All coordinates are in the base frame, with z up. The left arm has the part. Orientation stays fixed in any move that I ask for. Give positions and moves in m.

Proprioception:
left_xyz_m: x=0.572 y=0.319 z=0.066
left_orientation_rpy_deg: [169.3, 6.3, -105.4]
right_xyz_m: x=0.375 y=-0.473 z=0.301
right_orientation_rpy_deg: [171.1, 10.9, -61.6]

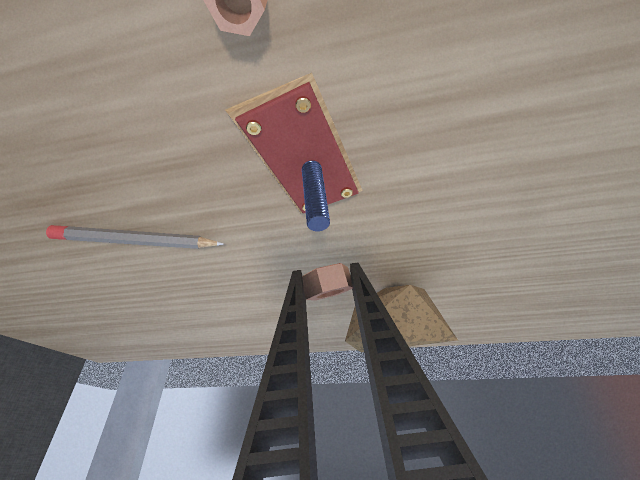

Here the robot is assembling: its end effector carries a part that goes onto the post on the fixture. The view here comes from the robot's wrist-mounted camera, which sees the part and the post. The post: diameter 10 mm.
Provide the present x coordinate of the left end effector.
0.572
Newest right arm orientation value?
[171.1, 10.9, -61.6]
